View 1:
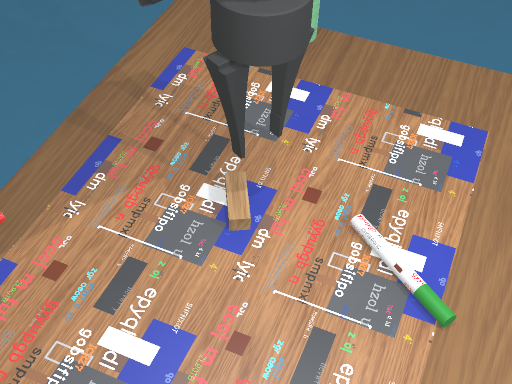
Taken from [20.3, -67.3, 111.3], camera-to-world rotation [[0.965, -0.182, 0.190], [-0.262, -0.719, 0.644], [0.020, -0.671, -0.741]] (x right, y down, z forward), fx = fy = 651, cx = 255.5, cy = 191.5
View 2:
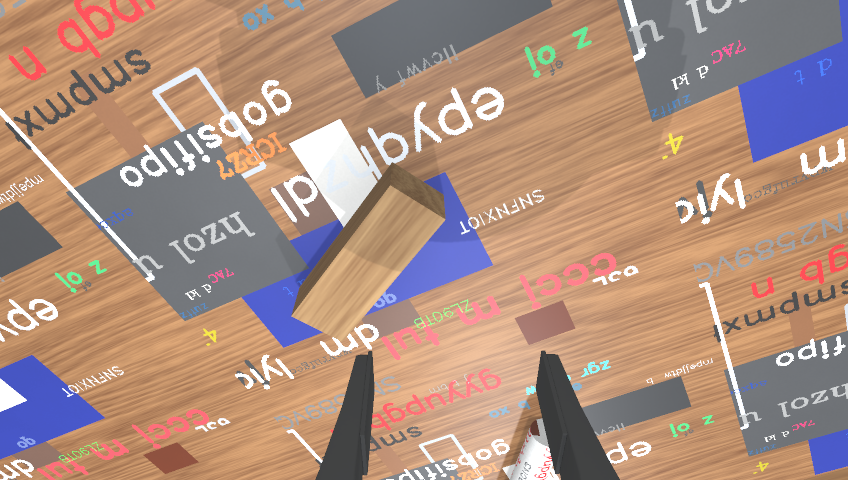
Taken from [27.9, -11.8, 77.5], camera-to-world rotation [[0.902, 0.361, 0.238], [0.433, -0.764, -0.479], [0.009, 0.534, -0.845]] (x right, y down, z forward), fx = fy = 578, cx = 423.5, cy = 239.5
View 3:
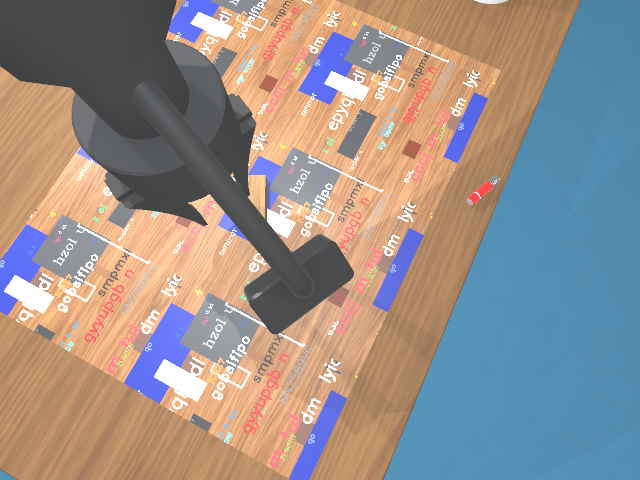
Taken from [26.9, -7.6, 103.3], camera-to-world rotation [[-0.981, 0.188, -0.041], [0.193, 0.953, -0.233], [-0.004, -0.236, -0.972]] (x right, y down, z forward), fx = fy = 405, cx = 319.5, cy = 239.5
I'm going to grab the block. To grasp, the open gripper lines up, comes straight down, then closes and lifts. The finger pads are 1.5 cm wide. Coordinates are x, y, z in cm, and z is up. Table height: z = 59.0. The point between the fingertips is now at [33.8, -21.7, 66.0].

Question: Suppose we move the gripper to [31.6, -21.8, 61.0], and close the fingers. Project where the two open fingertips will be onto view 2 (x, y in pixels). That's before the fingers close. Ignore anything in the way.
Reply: [321, 246] and [454, 246]

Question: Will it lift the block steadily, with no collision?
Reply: No

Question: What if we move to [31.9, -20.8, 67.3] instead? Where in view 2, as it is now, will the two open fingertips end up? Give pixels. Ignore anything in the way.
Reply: [313, 359] and [501, 359]
